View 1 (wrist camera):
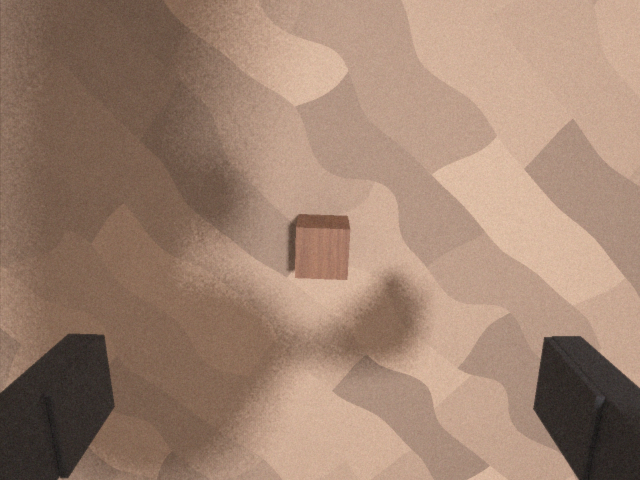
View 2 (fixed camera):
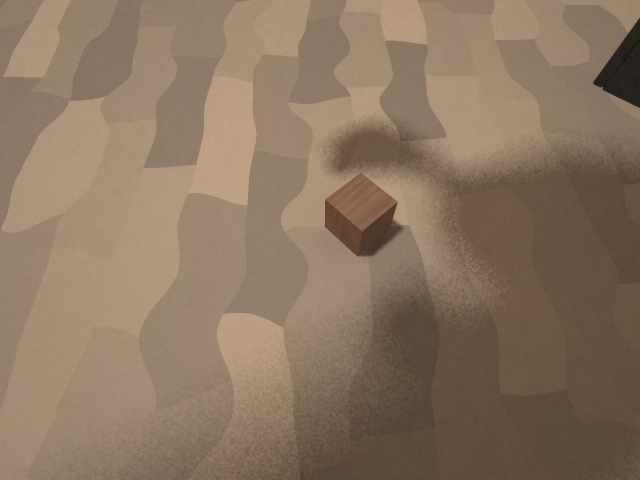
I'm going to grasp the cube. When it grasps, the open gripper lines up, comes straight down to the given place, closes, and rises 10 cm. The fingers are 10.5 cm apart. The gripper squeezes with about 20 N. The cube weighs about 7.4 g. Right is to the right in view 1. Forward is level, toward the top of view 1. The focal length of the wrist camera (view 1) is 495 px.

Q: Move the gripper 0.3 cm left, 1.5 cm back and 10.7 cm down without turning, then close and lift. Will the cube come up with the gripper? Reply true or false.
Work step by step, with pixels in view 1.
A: Open fingertips: (203, 272) and (431, 272)
Their height above the table: 1.2 cm
Way in: clear.
The fingers overlap it by 1.2 cm from their tips.
Width at the pads: 2.3 cm
Once gripped, the pads press on it head-on.
Weight: about 7.4 g
Center of mass: (322, 245), 0.9 cm horizontally from the middle of where it's gripped
The pads can hold that.
Answer: true

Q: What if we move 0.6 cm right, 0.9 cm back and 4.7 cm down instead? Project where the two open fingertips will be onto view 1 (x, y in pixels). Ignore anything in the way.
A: (186, 319) and (494, 320)
